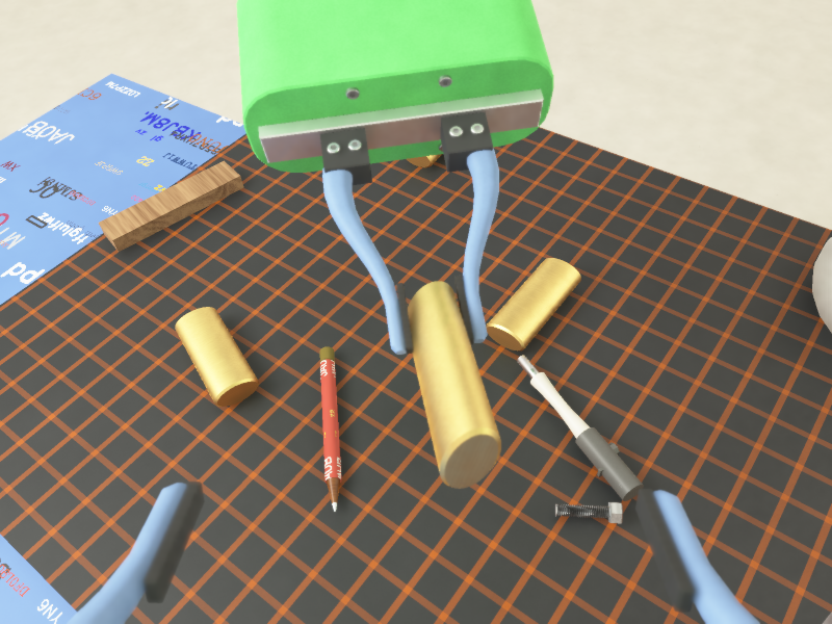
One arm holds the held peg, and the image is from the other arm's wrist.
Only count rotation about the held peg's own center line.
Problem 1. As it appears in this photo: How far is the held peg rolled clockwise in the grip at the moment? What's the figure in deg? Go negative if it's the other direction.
+19.6

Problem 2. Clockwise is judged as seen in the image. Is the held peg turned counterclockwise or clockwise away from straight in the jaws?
clockwise

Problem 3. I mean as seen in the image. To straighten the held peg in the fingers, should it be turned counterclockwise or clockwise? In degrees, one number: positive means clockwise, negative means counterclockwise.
-19.6

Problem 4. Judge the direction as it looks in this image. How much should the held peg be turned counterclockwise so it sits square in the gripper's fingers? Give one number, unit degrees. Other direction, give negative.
+19.6
